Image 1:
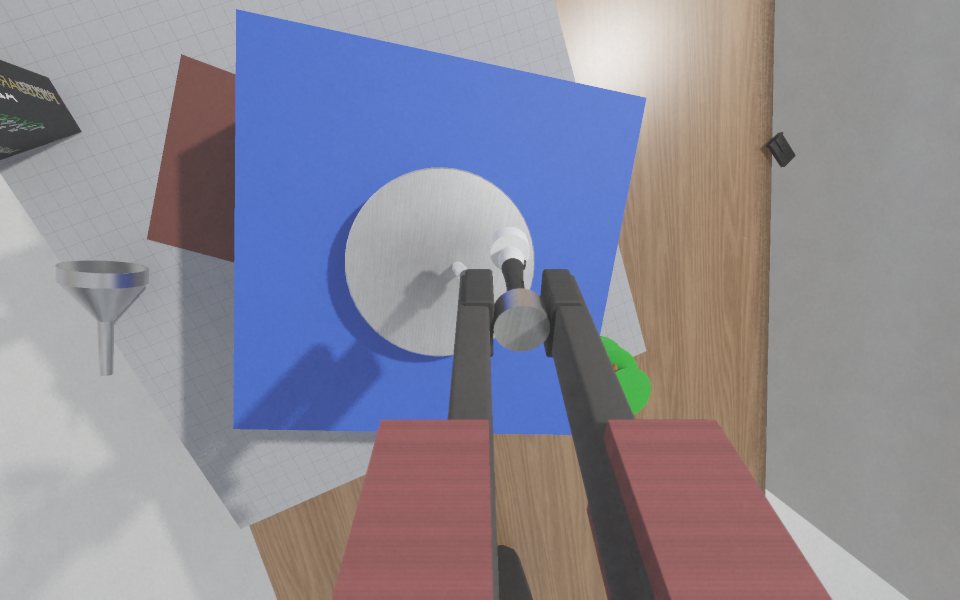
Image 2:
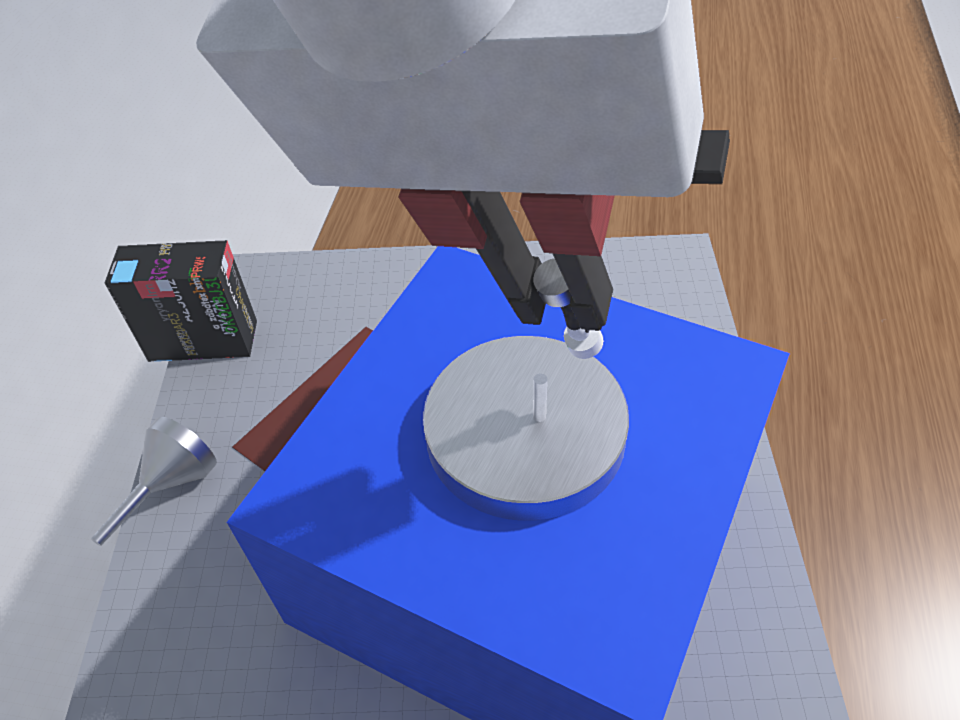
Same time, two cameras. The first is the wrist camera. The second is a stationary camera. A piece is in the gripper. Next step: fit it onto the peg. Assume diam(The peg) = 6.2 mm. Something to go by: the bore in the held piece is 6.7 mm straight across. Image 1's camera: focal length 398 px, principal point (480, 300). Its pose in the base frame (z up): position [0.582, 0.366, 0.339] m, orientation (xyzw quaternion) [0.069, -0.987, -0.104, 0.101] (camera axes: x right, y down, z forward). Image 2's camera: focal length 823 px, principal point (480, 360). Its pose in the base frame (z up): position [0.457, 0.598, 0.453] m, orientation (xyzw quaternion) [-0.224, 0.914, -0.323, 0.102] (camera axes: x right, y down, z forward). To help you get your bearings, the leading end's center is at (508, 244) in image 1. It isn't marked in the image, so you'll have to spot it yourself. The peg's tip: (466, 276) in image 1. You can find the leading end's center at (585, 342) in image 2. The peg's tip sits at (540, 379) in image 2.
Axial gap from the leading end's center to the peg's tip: 13.4 mm
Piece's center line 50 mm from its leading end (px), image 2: (560, 289)
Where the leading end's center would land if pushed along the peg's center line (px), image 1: (501, 241)
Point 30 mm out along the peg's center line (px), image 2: (541, 334)
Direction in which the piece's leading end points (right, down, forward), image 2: [0.31, 0.40, 0.86]
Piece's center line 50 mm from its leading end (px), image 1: (518, 310)
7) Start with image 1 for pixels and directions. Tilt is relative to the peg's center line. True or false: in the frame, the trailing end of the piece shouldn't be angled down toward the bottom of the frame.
True
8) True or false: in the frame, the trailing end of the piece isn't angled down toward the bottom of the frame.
False
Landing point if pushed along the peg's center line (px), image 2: (583, 362)
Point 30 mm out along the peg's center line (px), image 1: (478, 289)
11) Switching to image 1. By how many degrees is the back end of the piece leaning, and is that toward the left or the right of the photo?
10°, toward the left.
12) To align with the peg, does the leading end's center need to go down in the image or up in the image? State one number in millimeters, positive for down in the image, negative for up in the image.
15.1
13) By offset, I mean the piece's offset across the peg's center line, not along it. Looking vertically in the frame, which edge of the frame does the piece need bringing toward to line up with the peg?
The bottom edge
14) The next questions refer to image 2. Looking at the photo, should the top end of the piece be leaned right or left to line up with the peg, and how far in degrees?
Right, 14°
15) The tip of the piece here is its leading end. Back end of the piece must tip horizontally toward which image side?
Right
